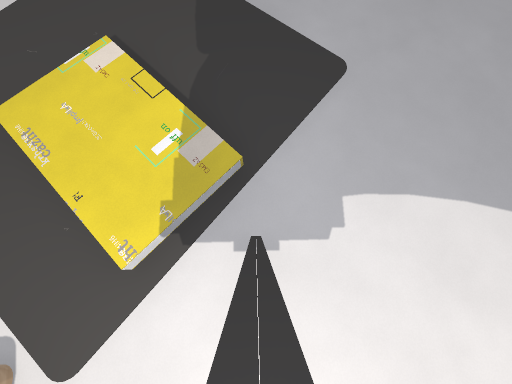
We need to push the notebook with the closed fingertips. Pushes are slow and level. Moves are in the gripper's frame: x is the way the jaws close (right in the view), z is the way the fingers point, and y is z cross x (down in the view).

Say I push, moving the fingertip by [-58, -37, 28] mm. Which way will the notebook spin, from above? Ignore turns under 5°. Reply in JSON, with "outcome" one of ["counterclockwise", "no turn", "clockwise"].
{"outcome": "no turn"}

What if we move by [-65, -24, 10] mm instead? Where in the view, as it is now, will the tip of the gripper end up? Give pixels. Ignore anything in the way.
[133, 200]
